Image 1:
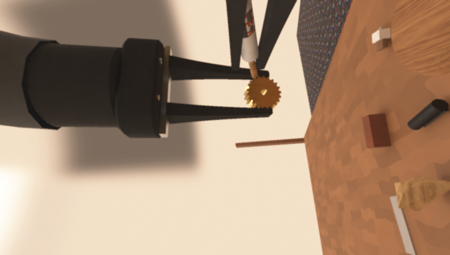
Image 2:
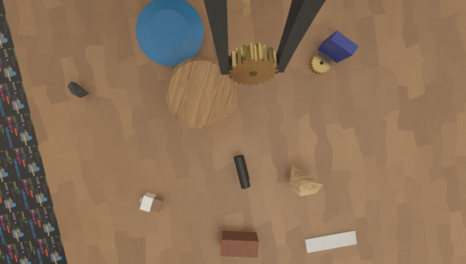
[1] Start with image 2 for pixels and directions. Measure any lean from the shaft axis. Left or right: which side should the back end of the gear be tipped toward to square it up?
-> Left
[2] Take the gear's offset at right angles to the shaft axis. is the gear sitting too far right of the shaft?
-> yes
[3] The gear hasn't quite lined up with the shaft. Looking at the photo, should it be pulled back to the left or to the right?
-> It should be pulled back to the left.
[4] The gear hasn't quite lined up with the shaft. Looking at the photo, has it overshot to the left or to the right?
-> It has overshot to the right.
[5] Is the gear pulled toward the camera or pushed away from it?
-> pushed
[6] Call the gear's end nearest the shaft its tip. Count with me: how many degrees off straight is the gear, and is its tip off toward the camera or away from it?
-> 21 degrees, away from the camera.
